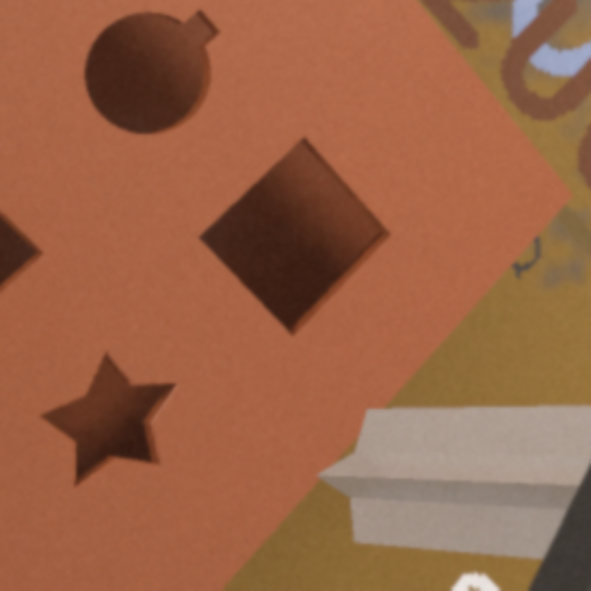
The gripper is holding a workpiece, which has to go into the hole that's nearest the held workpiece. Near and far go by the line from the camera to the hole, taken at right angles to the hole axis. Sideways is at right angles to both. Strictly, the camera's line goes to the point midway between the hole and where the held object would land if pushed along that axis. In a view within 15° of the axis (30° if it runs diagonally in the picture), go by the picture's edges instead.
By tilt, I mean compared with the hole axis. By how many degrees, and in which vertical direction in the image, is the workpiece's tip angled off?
6° down

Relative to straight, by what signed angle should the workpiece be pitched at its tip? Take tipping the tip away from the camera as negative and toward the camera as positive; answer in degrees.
+3°

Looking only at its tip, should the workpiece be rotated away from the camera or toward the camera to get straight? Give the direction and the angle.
Toward the camera, 3°

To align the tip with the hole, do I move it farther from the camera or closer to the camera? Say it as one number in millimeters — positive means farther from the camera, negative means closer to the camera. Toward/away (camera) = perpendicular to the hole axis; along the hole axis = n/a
-1.0

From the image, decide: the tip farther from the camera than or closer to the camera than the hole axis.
Farther

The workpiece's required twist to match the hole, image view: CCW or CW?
CW

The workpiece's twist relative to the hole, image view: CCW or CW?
CCW

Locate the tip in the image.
(378, 474)

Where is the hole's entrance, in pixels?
(113, 420)

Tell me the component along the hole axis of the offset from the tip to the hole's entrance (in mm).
50.1 mm

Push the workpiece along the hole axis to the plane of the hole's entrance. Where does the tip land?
(128, 410)
